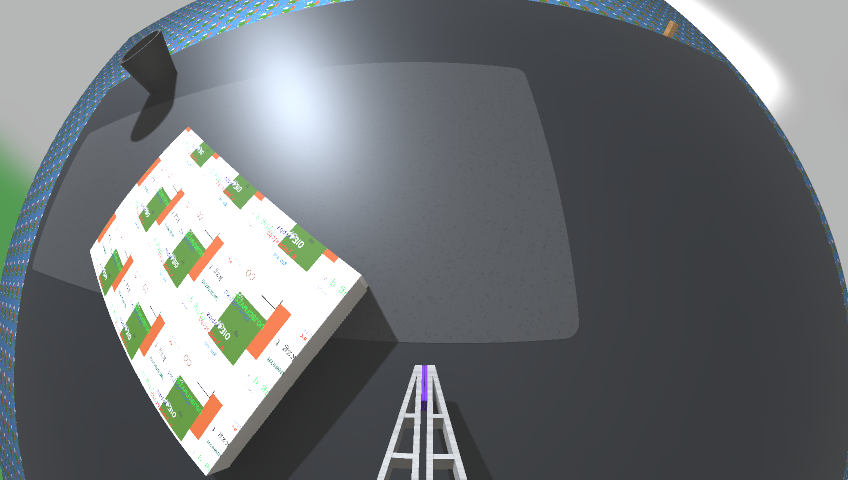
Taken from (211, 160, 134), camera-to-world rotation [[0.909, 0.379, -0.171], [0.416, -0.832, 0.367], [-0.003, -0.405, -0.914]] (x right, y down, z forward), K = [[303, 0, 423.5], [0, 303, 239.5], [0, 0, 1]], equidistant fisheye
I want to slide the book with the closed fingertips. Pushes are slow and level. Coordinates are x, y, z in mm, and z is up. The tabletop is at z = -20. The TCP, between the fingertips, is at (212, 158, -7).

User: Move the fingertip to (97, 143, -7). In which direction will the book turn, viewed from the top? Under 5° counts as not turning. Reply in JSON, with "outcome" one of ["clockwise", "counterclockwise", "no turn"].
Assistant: {"outcome": "no turn"}

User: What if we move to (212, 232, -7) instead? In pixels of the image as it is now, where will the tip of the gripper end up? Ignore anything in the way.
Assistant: (483, 236)

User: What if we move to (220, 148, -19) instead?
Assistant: (430, 394)
